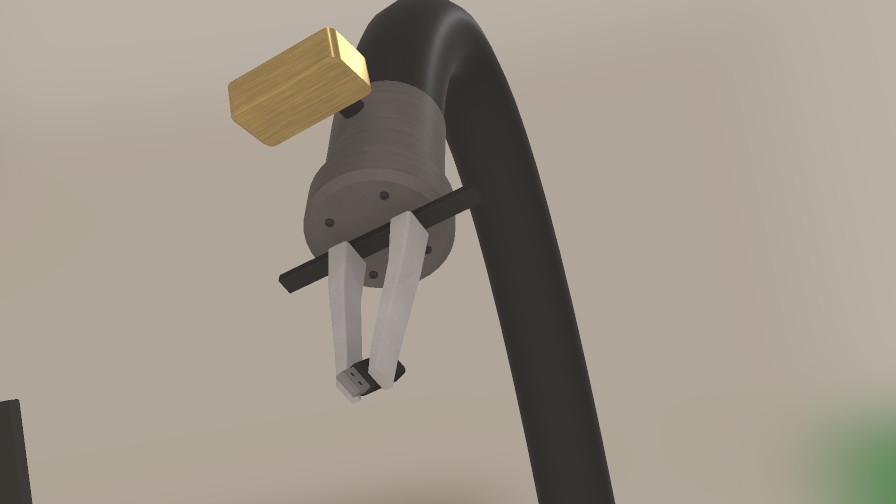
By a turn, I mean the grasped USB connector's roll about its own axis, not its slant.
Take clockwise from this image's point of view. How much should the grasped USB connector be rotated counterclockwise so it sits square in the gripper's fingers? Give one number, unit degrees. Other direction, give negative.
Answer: -21
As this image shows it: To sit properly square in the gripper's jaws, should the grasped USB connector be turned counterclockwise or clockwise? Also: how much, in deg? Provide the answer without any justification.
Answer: Clockwise, 21°
